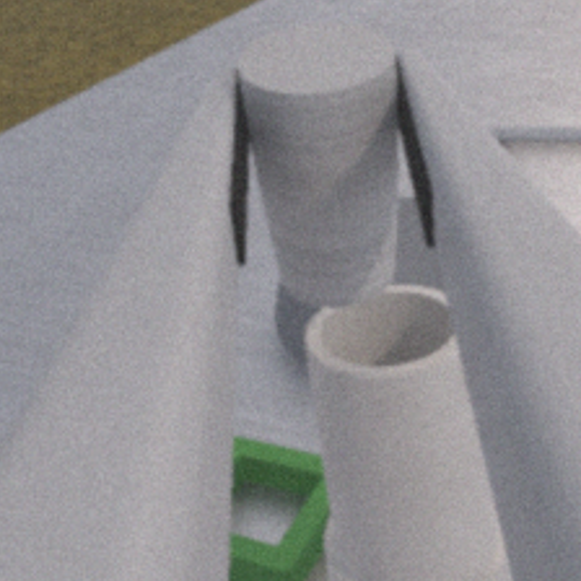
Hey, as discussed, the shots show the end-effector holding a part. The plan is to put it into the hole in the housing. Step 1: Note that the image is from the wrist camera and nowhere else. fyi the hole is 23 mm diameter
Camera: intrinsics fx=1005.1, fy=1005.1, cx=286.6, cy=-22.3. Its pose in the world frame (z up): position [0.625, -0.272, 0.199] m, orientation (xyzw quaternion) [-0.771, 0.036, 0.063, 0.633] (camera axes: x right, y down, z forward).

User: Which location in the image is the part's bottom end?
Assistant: (337, 269)
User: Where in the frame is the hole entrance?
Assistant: (387, 326)
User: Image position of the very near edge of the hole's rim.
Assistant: (394, 365)
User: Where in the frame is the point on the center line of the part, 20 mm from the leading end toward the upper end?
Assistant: (327, 164)
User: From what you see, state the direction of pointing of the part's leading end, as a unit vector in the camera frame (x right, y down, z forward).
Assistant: [0.10, 0.93, 0.37]
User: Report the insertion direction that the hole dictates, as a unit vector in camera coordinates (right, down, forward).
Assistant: [0.14, 0.97, 0.19]
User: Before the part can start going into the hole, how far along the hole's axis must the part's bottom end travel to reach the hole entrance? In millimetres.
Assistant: 12 mm
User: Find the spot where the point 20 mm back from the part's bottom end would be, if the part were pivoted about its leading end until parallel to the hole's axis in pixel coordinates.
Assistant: (320, 155)
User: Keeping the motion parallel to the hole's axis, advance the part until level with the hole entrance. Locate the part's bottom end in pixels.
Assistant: (347, 337)
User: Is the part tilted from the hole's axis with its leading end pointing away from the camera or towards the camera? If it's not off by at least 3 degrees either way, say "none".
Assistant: away
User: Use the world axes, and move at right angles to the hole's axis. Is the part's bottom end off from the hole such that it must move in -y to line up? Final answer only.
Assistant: no
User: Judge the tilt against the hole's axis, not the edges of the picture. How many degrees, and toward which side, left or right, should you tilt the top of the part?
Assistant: 2 degrees, left
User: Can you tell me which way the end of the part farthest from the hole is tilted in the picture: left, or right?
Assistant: Right
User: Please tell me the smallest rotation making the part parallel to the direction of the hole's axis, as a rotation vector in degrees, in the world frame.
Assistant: [-10, -3, 0]
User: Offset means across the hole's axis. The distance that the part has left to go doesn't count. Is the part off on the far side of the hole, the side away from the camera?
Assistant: No
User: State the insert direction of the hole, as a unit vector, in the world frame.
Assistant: [0.00, 0.00, -1.00]
